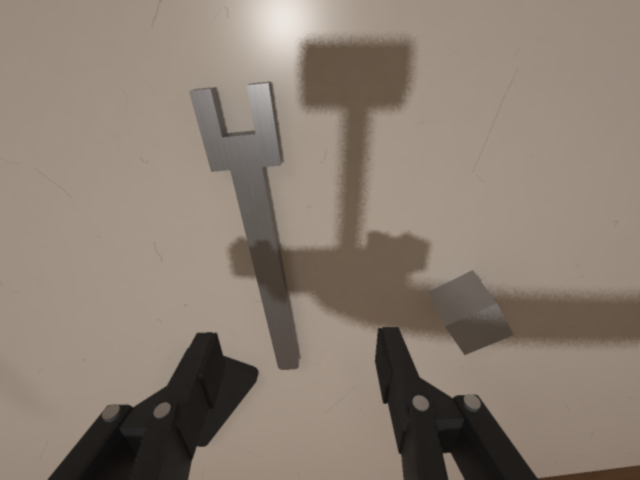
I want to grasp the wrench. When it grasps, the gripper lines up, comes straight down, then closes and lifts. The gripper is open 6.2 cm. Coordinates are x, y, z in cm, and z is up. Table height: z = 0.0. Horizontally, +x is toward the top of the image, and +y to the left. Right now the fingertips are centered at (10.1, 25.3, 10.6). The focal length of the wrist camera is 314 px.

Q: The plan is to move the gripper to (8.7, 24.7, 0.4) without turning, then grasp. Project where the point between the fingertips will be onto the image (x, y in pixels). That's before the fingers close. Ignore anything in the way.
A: (314, 243)

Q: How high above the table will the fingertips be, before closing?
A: 0.4 cm

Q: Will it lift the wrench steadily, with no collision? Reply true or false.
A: false

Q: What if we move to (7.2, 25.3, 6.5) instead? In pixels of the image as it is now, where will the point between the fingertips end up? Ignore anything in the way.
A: (304, 324)
